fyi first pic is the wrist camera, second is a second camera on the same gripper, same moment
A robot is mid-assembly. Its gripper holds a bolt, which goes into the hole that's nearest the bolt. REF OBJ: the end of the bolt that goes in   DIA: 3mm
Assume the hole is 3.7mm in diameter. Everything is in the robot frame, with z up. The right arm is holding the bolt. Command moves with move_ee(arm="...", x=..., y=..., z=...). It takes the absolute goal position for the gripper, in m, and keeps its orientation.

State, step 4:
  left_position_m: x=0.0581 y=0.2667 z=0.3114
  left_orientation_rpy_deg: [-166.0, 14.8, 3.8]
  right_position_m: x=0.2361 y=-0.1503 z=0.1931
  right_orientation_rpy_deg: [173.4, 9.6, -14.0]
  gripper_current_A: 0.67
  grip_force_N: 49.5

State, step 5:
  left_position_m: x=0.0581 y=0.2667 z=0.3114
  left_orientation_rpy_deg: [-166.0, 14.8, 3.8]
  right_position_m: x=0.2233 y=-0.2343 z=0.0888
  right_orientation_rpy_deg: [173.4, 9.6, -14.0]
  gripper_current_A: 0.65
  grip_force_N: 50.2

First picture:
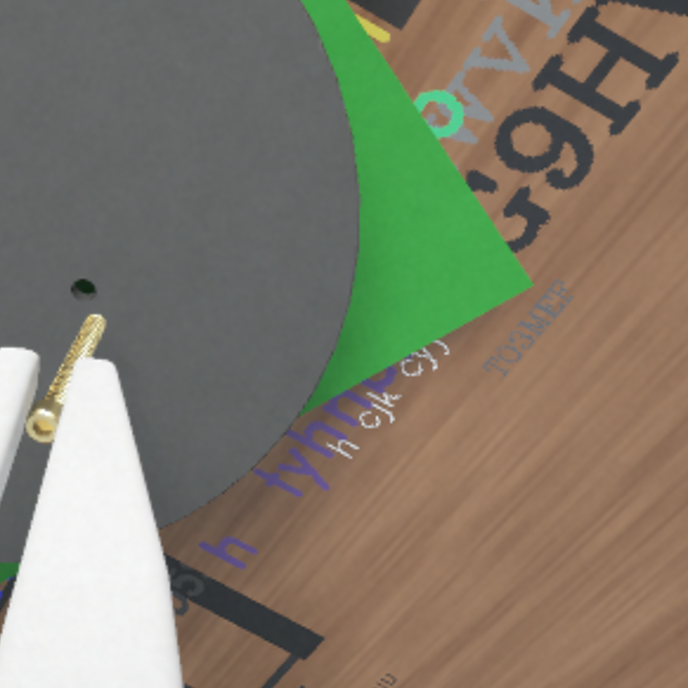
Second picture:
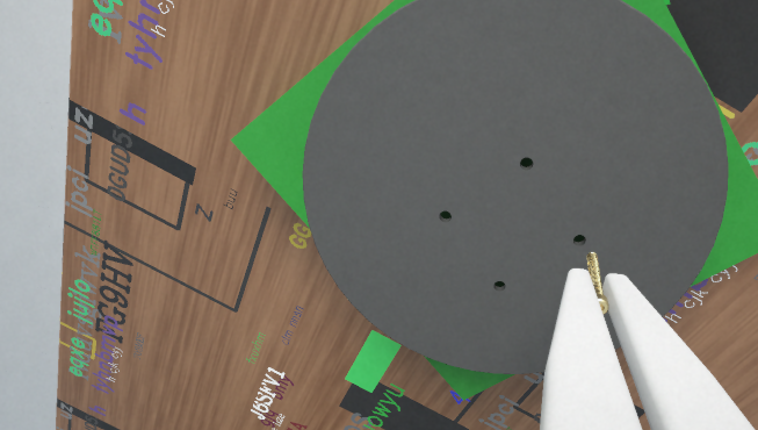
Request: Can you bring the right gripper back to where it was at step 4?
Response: move_ee(arm="right", x=0.2361, y=-0.1503, z=0.1931)
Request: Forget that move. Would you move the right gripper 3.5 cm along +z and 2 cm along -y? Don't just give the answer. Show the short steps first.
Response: Now at x=0.2233 y=-0.2343 z=0.0888
Move by x=0.0000 y=-0.0200 z=0.0350
x: 0.2233 + 0.0000 = 0.2233
y: -0.2343 - 0.0200 = -0.2543
z: 0.0888 + 0.0350 = 0.1238
Answer: move_ee(arm="right", x=0.2233, y=-0.2543, z=0.1238)
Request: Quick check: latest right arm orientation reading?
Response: [173.4, 9.6, -14.0]
